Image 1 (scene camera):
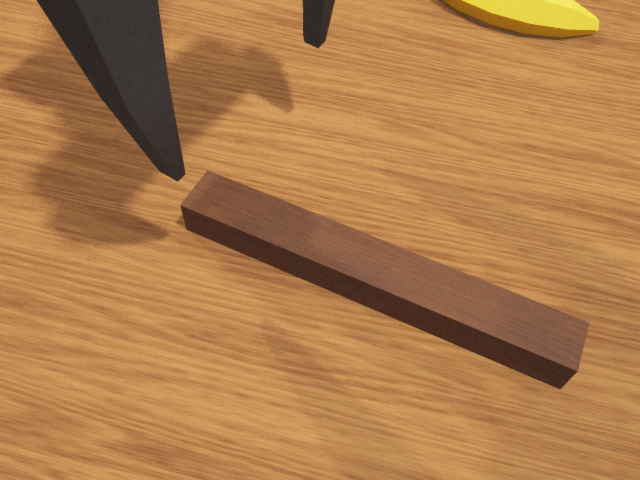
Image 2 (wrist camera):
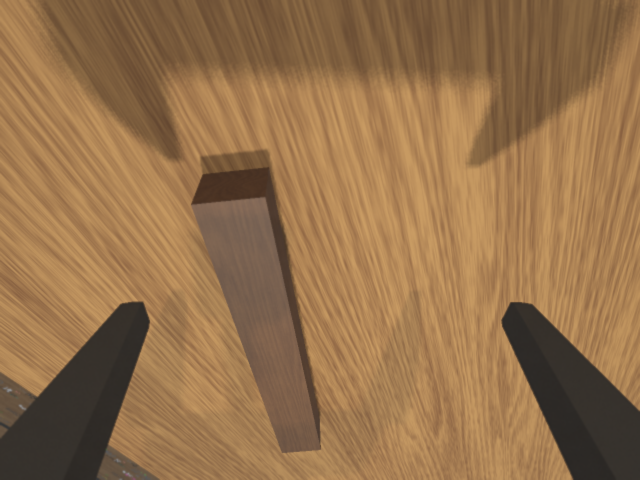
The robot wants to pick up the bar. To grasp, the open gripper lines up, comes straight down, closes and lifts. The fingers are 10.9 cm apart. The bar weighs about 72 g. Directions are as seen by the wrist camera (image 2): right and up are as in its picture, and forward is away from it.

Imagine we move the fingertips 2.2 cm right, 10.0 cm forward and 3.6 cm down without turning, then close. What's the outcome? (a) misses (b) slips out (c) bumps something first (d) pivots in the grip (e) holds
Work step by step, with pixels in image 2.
Open fingertips: (266, 343) and (461, 342)
Their height above the table: 0.7 cm
Way in: a finger hits the bar at (265, 370).
Answer: c

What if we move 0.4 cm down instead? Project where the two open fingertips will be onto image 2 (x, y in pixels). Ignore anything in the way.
(146, 325) and (505, 325)

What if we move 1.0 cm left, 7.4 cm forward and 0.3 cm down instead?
(193, 290) and (416, 290)

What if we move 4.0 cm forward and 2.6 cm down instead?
(191, 358) and (459, 356)

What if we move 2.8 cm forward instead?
(180, 297) and (471, 298)
